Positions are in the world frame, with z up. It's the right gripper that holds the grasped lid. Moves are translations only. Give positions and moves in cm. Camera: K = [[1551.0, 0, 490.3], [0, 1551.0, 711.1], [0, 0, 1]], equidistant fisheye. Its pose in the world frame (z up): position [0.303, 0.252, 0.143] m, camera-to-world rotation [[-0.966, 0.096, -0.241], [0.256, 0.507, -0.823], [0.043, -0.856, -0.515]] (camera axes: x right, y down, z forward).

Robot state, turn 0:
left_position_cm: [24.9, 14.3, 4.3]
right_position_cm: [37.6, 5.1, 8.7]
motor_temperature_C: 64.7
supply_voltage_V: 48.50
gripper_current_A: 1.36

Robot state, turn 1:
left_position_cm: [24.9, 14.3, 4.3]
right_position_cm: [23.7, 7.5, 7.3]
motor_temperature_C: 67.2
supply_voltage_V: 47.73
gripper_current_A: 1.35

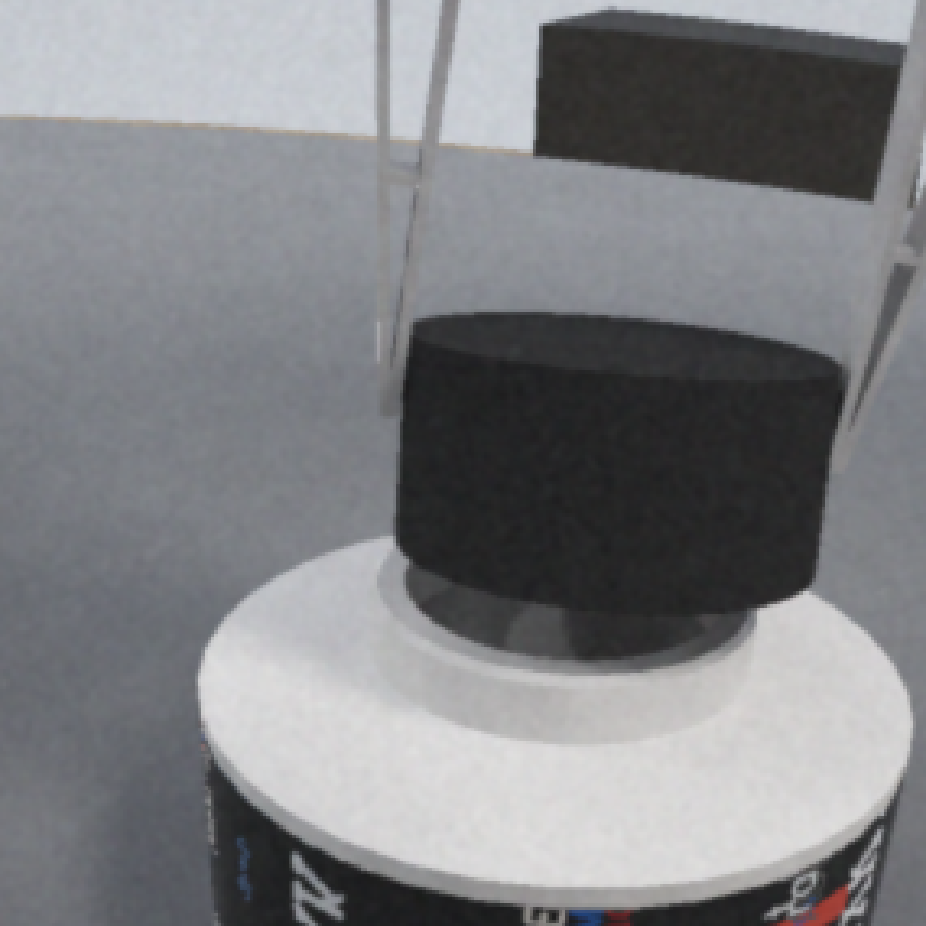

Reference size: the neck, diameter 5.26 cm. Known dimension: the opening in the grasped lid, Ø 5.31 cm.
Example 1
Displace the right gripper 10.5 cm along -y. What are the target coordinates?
[23.7, -3.0, 7.3]
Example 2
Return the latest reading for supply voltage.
47.73 V
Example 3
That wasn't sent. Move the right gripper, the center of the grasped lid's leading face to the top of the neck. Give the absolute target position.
[24.2, 7.3, 6.7]
